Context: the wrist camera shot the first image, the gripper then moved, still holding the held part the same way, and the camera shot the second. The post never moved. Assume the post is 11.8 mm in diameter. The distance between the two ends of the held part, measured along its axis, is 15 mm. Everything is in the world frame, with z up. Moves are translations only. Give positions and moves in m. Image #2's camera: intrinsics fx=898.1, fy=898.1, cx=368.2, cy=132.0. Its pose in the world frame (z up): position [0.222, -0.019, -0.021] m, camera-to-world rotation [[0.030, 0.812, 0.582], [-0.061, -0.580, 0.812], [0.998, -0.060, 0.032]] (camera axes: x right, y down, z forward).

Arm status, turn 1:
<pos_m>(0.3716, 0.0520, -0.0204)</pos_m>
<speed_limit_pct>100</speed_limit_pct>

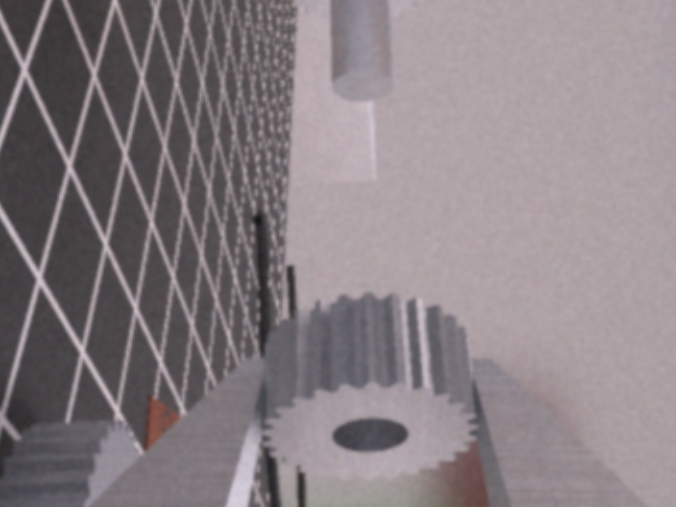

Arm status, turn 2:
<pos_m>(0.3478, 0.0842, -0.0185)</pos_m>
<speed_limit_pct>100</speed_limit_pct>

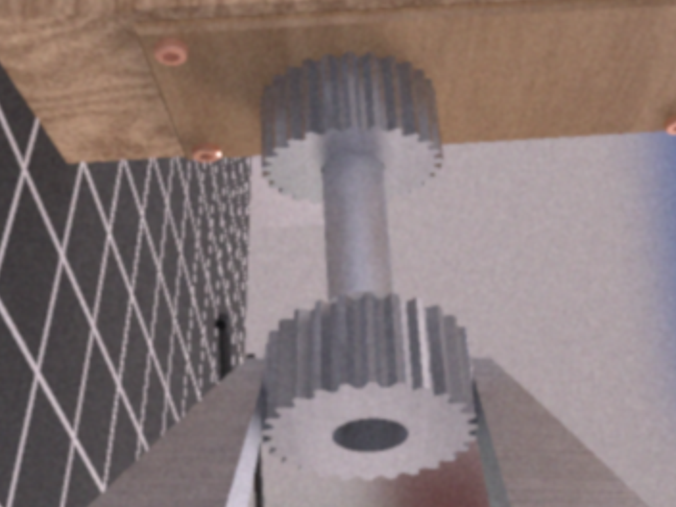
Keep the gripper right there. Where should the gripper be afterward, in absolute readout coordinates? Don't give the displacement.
(0.3478, 0.0842, -0.0185)
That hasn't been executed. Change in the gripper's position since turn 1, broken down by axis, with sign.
(-0.0238, 0.0322, 0.0019)
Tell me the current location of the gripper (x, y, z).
(0.3478, 0.0842, -0.0185)
